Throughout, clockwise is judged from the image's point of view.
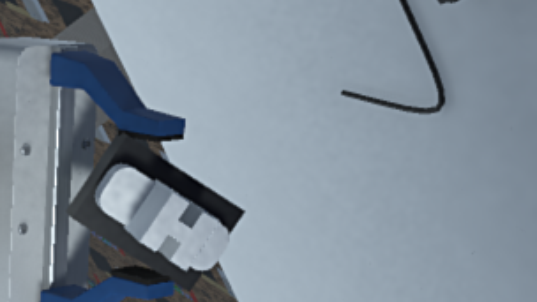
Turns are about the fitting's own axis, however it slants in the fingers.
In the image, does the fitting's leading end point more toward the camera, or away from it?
toward

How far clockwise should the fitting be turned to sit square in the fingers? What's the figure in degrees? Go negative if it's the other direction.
-31
